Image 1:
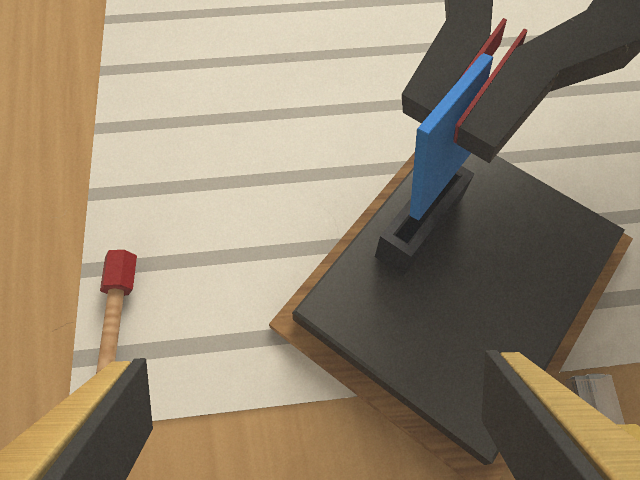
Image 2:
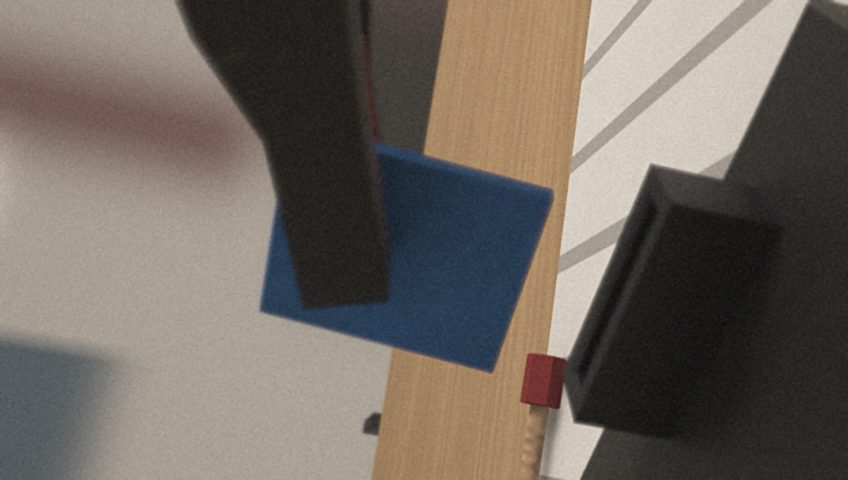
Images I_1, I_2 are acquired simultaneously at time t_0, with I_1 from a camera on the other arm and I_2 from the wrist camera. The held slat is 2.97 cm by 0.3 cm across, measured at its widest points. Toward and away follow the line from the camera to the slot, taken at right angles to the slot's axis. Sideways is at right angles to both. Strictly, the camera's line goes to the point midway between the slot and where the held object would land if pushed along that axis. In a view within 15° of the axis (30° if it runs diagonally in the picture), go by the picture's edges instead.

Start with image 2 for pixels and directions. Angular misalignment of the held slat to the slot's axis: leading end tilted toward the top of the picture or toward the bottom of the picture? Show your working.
Leading end at (521, 286)
30 mm back along its center line: (313, 231)
If it were straight, that would be at (308, 244)
The difference has a component of 13.8 px toward the top of the picture
At about 7.31 px/mm, that's 13.8 / 7.31 = 1.9 mm
Its rear end leans asin(1.9 / 30) = 4° that way, so its leading end points toward the bottom of the picture
Final answer: down
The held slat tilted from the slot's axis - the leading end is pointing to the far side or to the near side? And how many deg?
7 deg to the near side
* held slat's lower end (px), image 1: (441, 183)
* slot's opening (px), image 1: (428, 203)
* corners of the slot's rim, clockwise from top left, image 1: (448, 167), (460, 175), (407, 242), (395, 234)
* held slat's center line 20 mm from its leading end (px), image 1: (449, 136)
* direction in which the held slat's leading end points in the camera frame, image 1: [0.10, 0.51, 0.86]
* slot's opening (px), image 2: (610, 298)
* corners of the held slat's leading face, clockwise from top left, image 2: (554, 189), (554, 199), (493, 374), (494, 361)
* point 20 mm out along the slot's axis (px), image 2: (475, 271)
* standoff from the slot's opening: 13.3 mm
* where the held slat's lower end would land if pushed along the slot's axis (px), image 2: (612, 304)
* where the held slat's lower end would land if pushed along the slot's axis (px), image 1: (432, 206)
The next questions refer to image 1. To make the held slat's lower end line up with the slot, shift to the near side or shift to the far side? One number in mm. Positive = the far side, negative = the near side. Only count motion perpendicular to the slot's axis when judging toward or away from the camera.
+0.5
